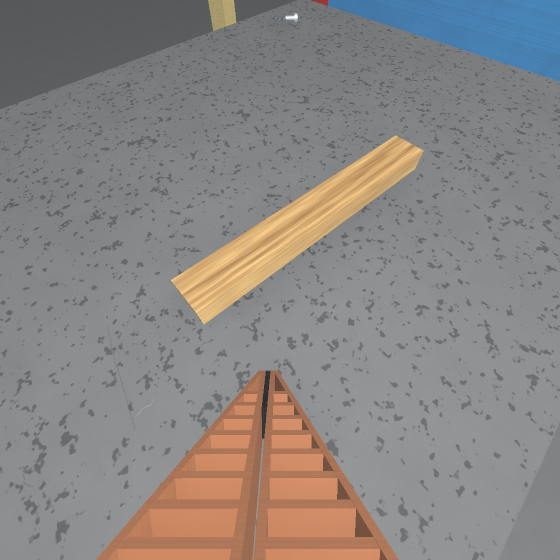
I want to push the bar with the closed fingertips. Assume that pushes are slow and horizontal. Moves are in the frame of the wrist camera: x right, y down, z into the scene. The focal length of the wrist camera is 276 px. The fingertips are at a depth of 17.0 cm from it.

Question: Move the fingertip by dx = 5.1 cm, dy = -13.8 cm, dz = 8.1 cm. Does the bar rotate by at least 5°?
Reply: No.

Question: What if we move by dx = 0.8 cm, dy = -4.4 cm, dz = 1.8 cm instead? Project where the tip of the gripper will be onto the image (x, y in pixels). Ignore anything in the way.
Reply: (281, 307)

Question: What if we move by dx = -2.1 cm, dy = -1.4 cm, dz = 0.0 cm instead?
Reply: (233, 359)
